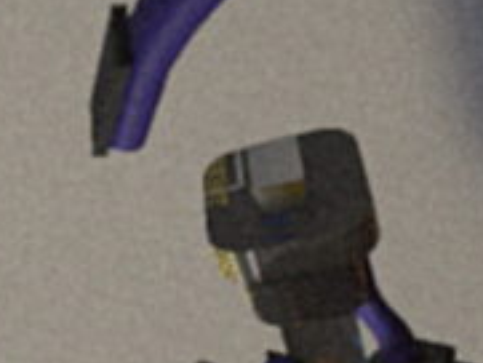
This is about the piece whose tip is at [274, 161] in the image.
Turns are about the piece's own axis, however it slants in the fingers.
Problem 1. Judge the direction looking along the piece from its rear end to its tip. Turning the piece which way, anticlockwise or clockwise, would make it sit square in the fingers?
anticlockwise
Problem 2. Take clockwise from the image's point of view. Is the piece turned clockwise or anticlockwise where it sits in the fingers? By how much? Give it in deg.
30.4° anticlockwise
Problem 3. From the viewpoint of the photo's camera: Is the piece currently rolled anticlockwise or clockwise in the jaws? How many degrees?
30.4° anticlockwise
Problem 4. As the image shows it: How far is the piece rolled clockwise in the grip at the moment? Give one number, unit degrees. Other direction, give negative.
-30.4
